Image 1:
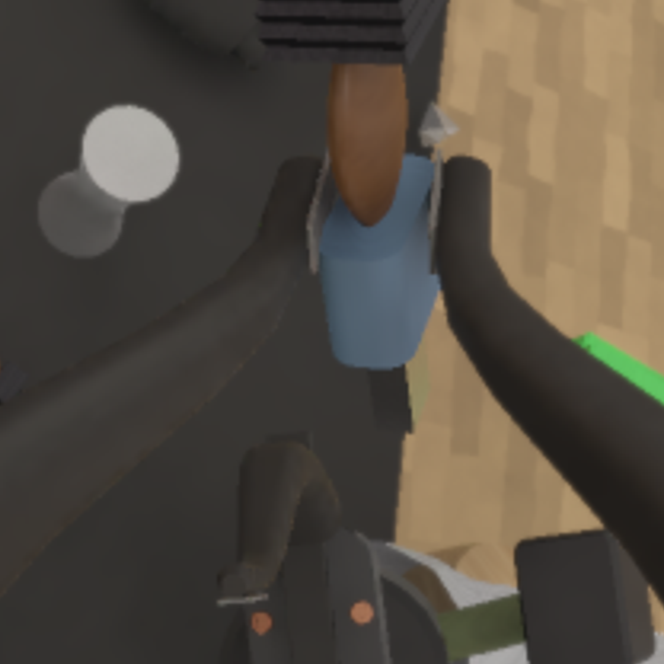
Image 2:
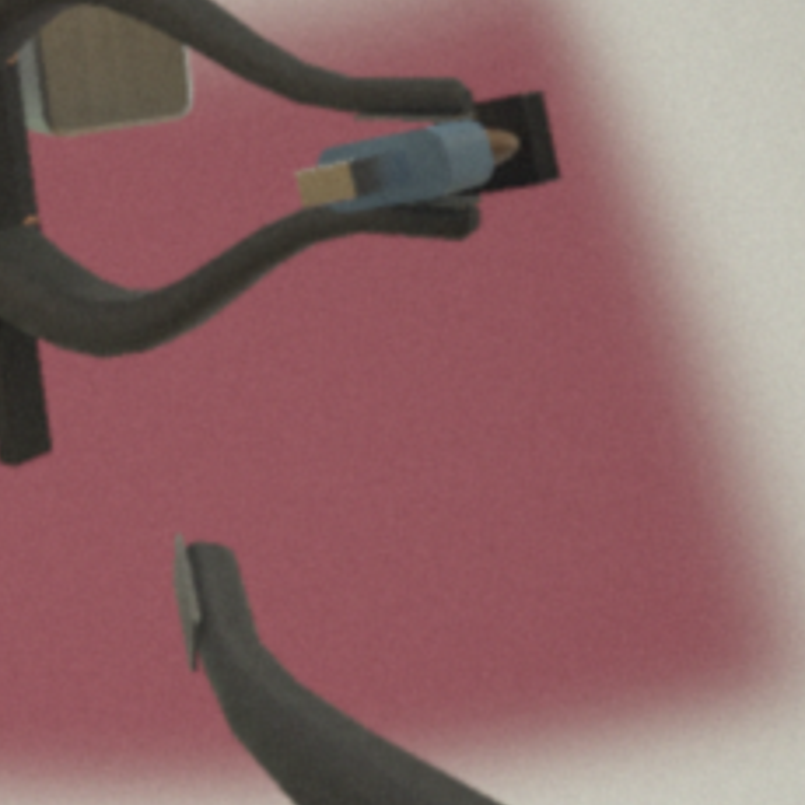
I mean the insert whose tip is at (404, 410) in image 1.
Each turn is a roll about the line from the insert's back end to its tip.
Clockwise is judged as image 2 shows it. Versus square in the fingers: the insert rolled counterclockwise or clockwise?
counterclockwise

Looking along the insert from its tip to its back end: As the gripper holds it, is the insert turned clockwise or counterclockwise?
counterclockwise

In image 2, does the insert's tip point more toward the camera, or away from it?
toward
